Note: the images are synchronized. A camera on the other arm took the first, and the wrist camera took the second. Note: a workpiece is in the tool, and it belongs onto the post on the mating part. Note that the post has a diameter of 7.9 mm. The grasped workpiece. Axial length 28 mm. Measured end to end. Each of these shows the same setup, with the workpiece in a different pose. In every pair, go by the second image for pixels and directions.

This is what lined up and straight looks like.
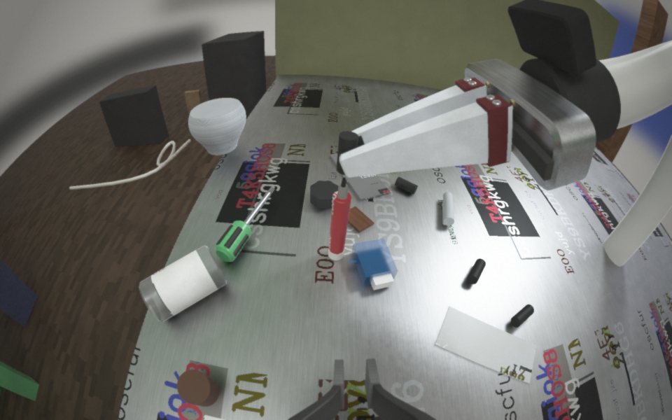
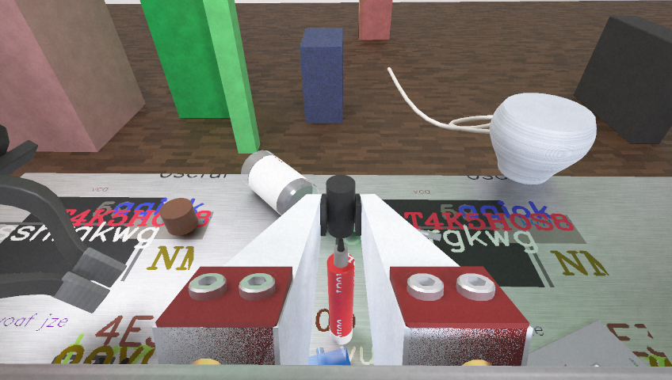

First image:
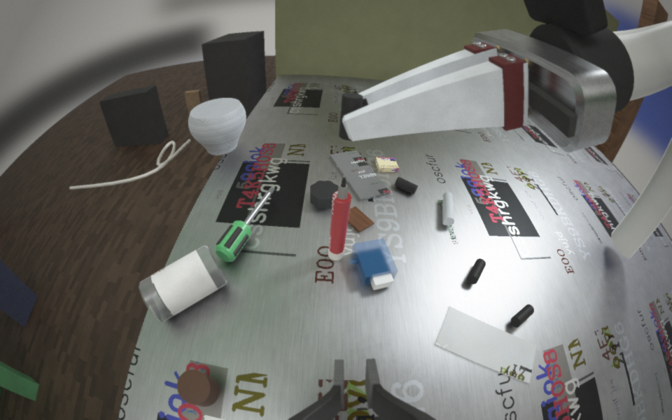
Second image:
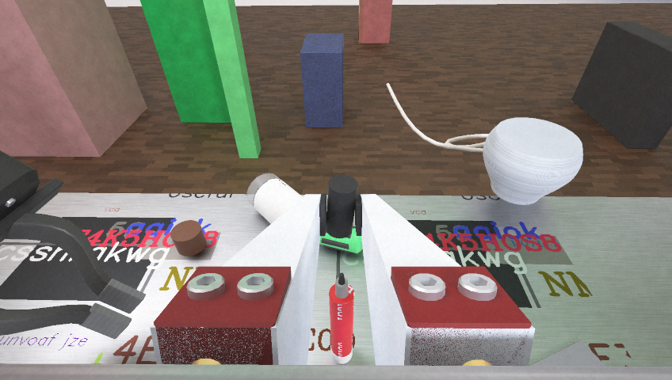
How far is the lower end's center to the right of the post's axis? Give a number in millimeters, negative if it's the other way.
-1
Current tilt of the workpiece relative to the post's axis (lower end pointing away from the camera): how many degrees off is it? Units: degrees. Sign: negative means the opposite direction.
0
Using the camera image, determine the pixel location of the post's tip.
(341, 274)
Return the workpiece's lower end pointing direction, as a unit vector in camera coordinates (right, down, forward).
[-0.06, 0.76, 0.64]
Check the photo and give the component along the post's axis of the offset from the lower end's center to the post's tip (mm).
36

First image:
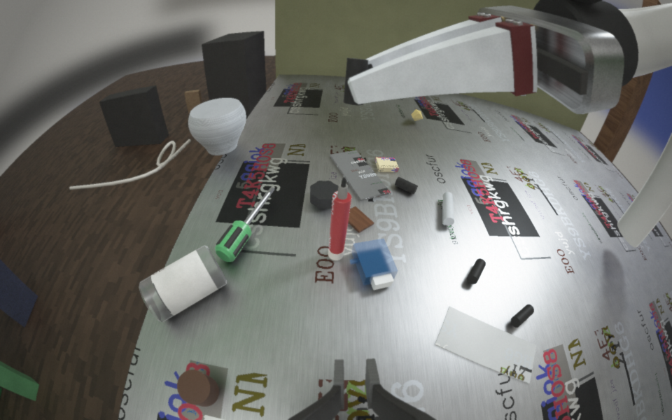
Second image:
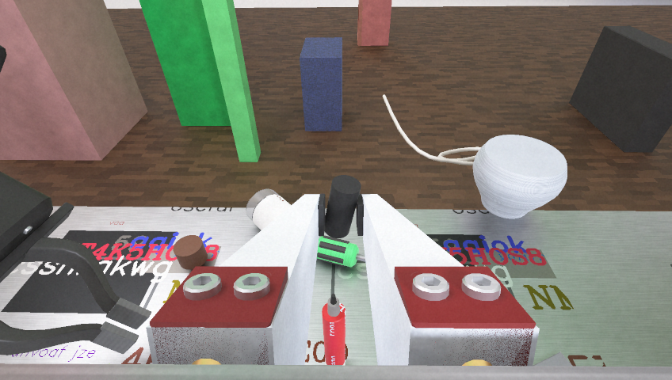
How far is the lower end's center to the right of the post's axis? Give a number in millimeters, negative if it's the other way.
+2
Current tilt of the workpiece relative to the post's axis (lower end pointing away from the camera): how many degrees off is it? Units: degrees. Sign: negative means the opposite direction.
+1
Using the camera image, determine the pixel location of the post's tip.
(333, 295)
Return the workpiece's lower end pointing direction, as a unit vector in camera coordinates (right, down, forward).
[-0.16, 0.75, 0.64]
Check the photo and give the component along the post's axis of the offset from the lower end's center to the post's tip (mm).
58

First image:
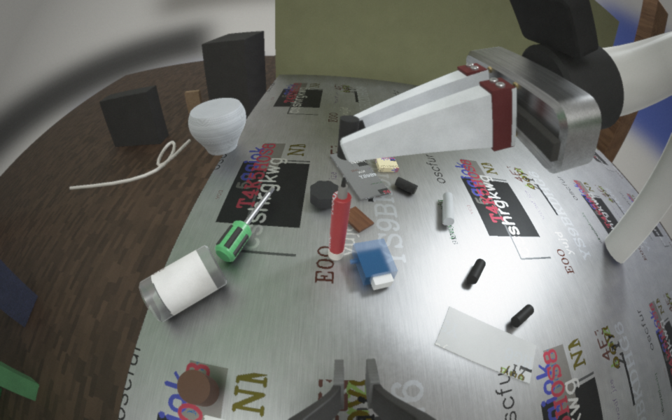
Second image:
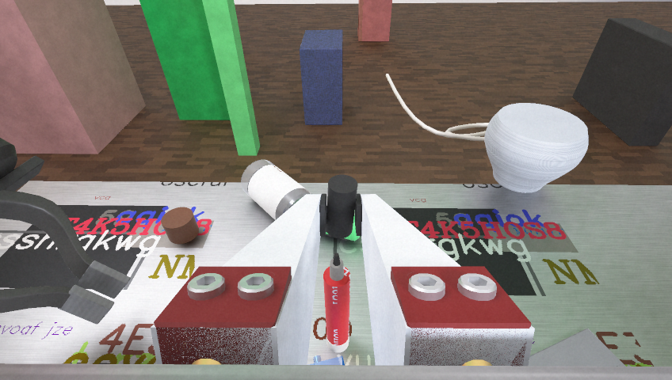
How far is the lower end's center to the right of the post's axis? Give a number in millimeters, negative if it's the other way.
+1
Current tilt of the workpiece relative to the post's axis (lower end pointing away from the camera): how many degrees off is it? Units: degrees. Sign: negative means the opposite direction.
0
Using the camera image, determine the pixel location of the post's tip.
(336, 254)
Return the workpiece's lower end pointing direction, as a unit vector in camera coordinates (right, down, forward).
[-0.05, 0.76, 0.64]
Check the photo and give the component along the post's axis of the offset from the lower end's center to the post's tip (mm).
19
